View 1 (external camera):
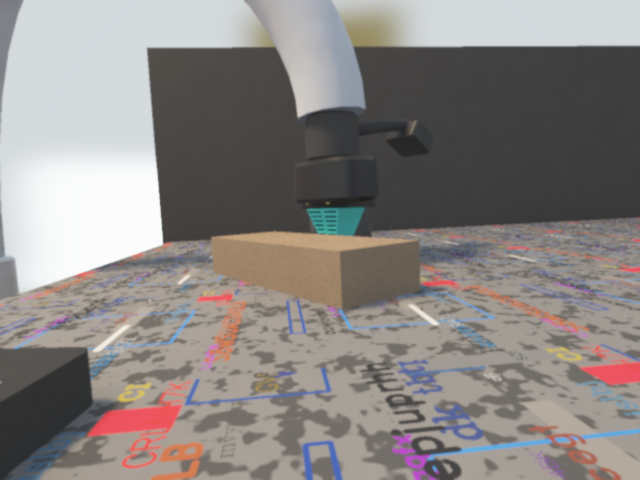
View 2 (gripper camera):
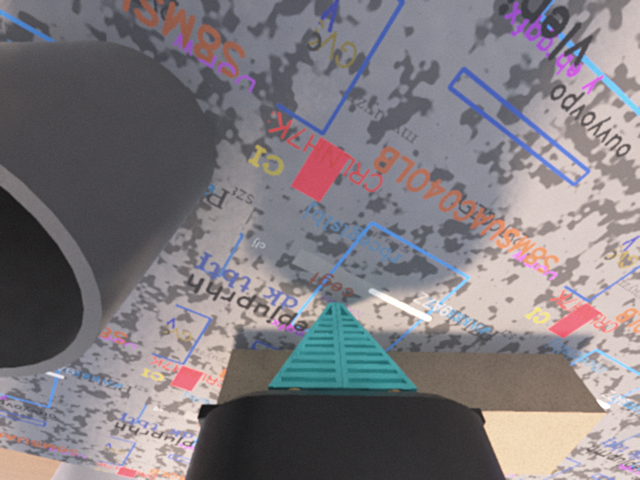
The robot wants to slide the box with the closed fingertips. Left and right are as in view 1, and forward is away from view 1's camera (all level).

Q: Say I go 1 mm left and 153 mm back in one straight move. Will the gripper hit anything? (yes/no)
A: yes
